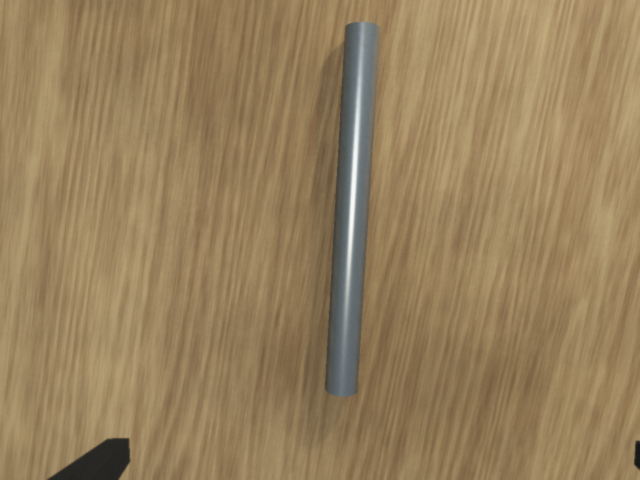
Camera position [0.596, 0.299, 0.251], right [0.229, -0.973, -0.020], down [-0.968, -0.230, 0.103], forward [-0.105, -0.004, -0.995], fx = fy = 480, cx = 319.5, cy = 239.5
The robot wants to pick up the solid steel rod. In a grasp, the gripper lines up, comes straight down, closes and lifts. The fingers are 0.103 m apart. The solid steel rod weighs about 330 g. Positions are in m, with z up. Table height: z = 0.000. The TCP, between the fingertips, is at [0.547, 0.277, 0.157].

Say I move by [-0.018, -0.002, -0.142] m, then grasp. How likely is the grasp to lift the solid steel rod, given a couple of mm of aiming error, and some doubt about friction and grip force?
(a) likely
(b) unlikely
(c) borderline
b

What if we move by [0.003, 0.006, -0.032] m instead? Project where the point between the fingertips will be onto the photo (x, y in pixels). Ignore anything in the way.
[347, 370]
